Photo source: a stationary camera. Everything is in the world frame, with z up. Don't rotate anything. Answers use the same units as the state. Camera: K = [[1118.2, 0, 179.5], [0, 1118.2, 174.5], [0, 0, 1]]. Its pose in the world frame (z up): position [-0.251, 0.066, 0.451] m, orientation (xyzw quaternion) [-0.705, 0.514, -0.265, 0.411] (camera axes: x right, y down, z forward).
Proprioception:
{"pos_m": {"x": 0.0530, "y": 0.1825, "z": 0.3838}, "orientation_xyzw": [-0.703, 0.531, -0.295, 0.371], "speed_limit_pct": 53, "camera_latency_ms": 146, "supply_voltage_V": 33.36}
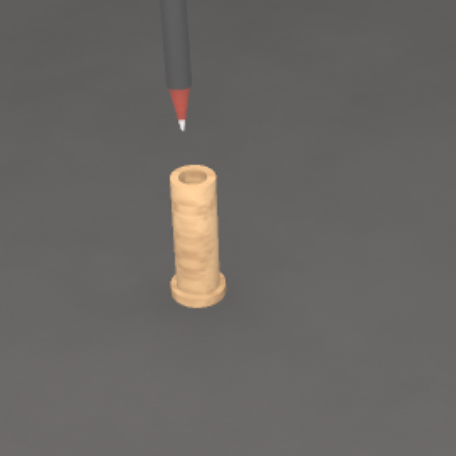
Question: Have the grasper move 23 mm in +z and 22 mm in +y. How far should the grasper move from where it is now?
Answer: {"x": 0.0000, "y": 0.0220, "z": 0.0230}
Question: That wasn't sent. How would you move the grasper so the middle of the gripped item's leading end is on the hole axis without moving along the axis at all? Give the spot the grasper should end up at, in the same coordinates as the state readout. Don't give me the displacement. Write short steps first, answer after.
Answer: Now at {"x": 0.0530, "y": 0.1825, "z": 0.3838}
Move by {"x": -0.0115, "y": -0.0070, "z": 0.0000}
x: 0.0530 - 0.0115 = 0.0415
y: 0.1825 - 0.0070 = 0.1755
z: 0.3838 + 0.0000 = 0.3838
Answer: {"x": 0.0415, "y": 0.1755, "z": 0.3838}
